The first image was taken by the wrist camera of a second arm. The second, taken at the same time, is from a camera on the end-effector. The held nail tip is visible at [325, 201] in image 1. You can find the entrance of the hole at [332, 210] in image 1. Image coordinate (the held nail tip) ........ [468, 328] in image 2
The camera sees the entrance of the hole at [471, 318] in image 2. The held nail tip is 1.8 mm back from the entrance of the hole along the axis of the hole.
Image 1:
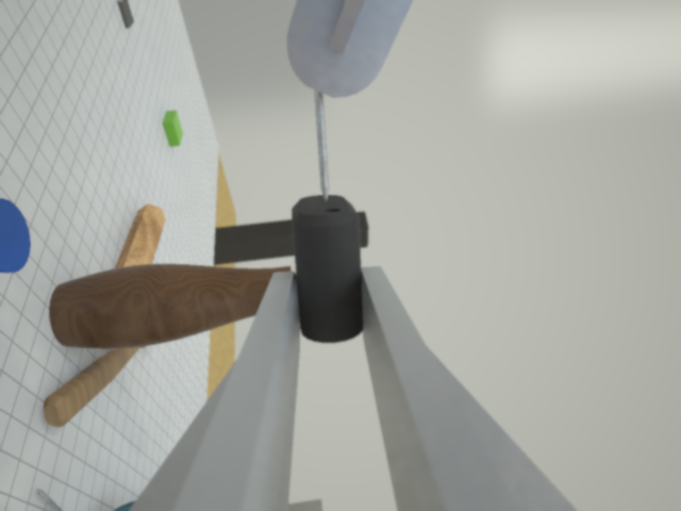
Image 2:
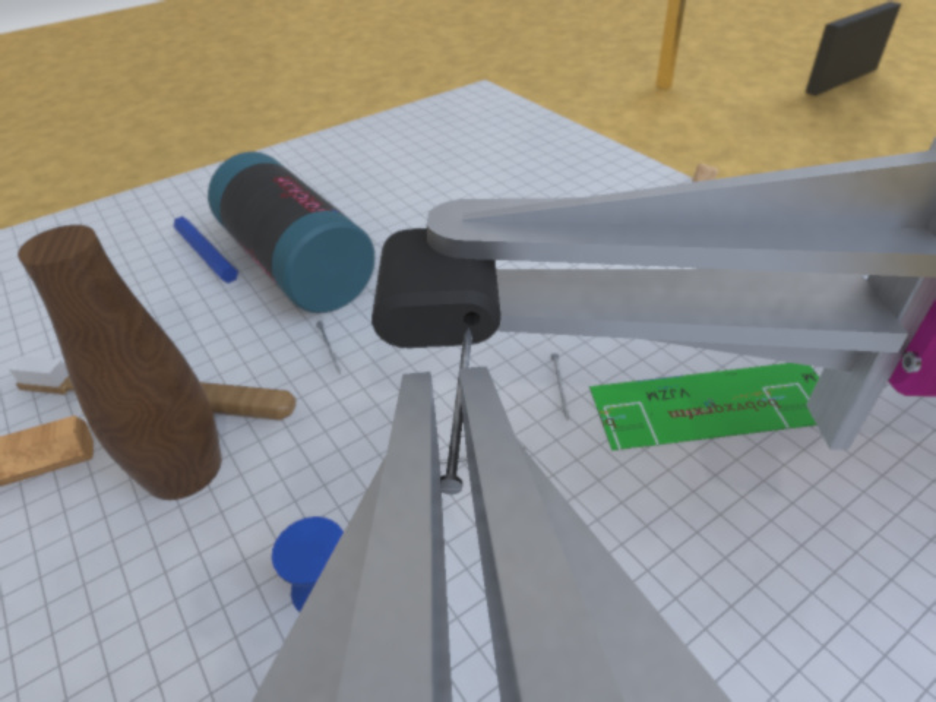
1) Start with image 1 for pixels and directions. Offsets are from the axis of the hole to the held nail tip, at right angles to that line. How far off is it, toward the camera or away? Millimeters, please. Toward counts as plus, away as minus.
-0.7 mm
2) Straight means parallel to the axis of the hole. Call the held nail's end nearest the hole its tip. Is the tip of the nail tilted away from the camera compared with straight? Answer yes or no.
no
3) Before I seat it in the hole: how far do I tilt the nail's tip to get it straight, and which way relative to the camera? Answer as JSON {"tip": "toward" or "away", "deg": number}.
{"tip": "away", "deg": 6}
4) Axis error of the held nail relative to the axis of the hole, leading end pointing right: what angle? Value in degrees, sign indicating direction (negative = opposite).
1
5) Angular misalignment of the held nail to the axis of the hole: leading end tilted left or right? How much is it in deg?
Right, 1°
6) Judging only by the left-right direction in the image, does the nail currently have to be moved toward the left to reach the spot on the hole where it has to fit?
No
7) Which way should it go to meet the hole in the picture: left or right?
Right
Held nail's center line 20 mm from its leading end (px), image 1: [319, 105]
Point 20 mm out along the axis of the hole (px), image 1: [327, 113]
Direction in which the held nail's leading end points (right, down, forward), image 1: [0.06, 0.98, 0.21]
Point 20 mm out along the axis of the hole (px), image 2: [474, 383]
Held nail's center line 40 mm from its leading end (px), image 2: [450, 482]
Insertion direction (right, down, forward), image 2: [-0.02, -0.64, 0.76]
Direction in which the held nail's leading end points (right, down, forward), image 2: [0.08, -0.65, 0.76]
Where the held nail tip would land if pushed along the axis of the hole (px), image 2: [468, 323]
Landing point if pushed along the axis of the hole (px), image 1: [326, 210]
